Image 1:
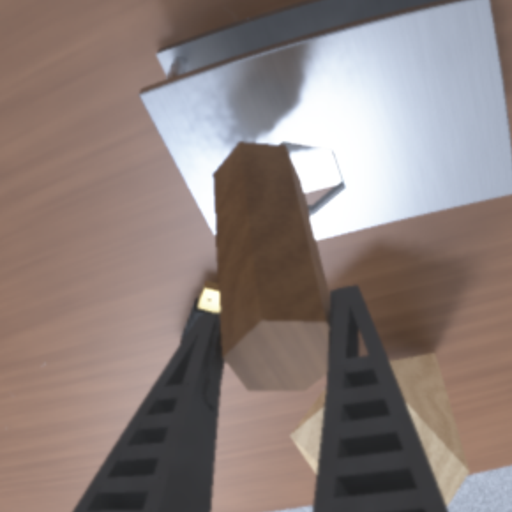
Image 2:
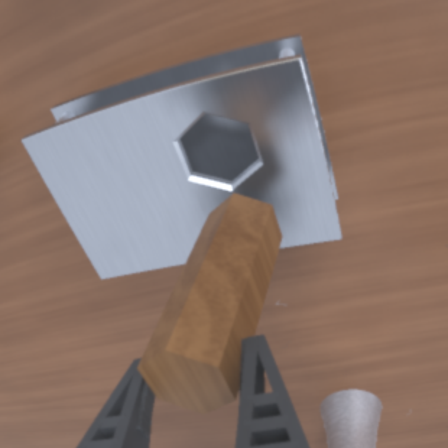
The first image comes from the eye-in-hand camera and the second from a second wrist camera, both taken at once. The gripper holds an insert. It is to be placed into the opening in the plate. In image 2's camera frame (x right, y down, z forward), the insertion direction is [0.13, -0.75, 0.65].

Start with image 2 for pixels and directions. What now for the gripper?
Tilt the insert's rear end 7° right and 3° closer to the camera, pivoting on its leading end. Shift the insert 12 mm left and 12 mm closer to the camera. Then guide it straight in.
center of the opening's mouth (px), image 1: [298, 180]
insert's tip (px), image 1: [257, 176]
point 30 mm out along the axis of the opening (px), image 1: [299, 252]
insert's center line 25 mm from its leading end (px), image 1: [266, 241]
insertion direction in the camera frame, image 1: [-0.01, -0.73, 0.68]
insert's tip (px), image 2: [245, 224]
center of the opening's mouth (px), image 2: [218, 152]
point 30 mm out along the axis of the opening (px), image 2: [202, 205]
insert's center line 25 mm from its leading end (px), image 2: [224, 282]
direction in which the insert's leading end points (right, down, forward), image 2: [0.26, -0.75, 0.61]
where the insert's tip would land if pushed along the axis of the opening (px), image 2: [250, 193]
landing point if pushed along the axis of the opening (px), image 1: [260, 138]
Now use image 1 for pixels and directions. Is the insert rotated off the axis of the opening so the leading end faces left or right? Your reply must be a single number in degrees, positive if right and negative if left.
-7
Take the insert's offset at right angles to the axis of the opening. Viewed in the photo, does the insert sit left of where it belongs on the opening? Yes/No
Yes
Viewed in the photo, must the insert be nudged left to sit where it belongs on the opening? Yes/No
No
